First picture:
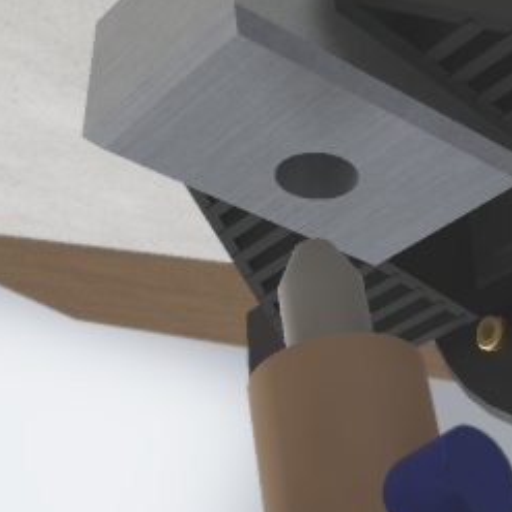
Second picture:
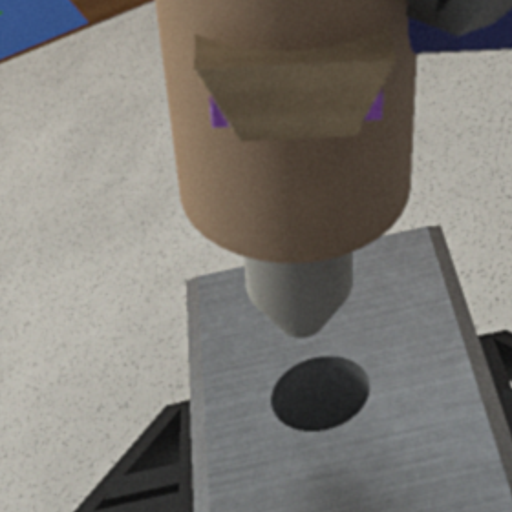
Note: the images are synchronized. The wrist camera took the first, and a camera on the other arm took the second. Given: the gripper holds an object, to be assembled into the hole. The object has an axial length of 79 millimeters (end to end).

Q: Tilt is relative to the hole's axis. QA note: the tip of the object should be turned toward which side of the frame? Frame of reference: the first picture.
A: Right
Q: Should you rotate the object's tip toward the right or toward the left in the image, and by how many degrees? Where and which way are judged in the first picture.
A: Toward the right, 9°
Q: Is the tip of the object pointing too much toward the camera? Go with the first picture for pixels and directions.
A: No
